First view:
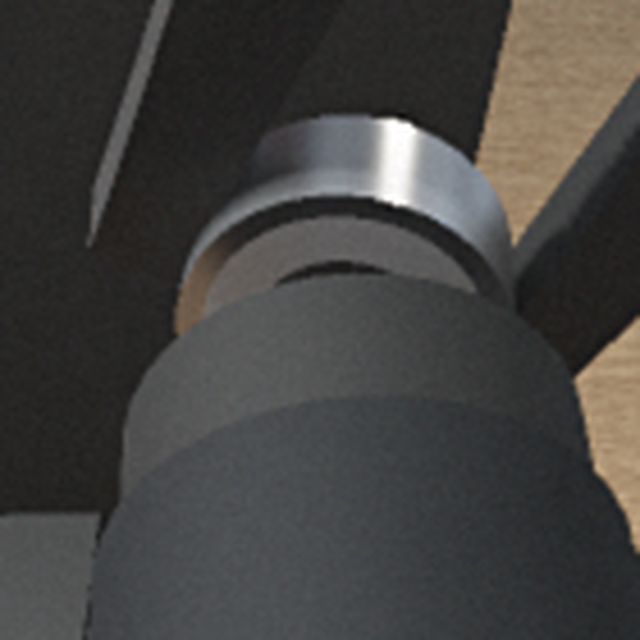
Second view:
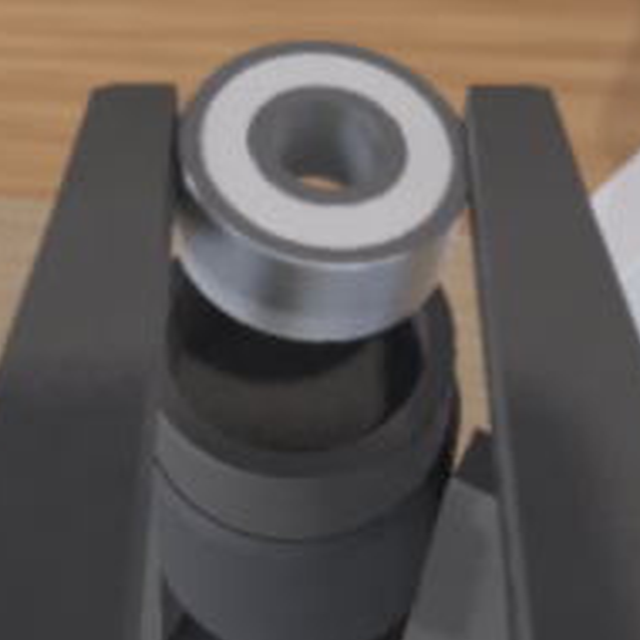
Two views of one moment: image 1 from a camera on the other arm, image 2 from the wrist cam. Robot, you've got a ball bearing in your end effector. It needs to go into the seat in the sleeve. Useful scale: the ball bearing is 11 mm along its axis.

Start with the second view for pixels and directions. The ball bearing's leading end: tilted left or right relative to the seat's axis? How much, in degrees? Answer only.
7.2° left

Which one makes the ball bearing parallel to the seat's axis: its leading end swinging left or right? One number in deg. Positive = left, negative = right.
-7.2

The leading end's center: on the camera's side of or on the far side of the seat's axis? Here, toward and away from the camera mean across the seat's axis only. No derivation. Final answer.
Far side

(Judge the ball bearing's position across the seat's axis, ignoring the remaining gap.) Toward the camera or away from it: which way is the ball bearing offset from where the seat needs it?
Away

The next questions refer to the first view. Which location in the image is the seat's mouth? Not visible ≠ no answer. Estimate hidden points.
[355, 447]

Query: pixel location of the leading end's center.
[344, 336]

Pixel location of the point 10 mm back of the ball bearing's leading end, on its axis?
[352, 258]

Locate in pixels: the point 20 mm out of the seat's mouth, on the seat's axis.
[341, 259]

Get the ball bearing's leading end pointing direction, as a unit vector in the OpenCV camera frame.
[-0.05, 0.67, -0.74]

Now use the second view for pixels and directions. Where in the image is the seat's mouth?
[296, 332]

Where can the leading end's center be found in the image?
[311, 220]

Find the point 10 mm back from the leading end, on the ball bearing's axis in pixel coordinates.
[326, 149]

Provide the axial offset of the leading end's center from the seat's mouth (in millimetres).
14.5

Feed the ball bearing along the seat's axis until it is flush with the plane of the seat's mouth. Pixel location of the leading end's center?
[310, 309]

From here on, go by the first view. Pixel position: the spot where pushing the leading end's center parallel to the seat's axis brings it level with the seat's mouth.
[355, 477]
